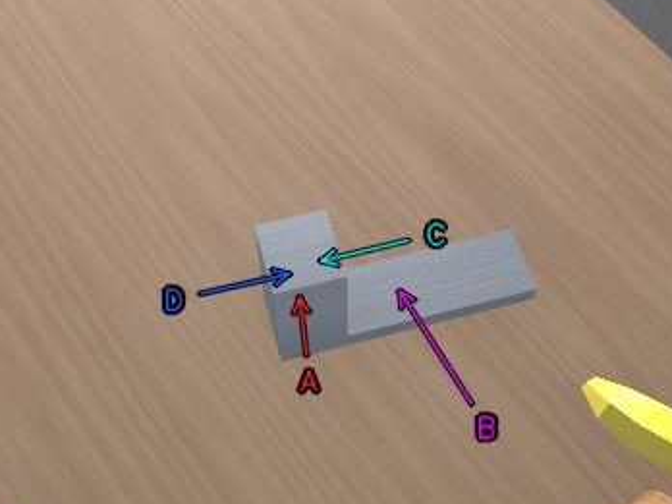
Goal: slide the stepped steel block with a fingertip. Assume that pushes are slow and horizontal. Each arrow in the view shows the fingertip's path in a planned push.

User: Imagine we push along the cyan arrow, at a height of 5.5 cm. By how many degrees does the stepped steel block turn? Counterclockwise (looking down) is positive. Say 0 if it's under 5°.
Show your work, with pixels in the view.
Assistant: The push goes from [408, 240] to [321, 261].
In the view, it goes mostly left.
The center of mass is at [343, 287]. Projected to the push's height, it's at [343, 255].
The push's line passes through the center of mass.
Pushing left, through the center of mass, slides it with almost no turn.
Answer: 0
